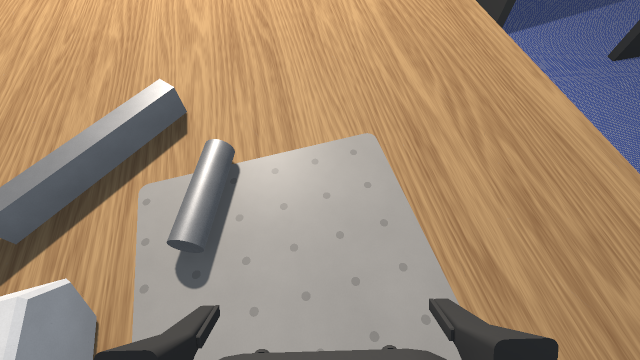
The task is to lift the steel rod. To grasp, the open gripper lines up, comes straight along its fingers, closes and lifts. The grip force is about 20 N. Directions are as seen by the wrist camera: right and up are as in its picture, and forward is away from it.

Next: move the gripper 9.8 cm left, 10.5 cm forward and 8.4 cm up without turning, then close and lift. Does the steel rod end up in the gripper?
No

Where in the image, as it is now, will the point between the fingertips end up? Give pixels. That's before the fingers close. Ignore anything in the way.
(197, 144)

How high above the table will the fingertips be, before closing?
3.9 cm

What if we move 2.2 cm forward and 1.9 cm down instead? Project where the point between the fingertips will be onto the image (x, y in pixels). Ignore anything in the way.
(323, 326)

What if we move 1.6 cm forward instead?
(323, 293)

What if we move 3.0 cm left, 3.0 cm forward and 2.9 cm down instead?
(268, 337)
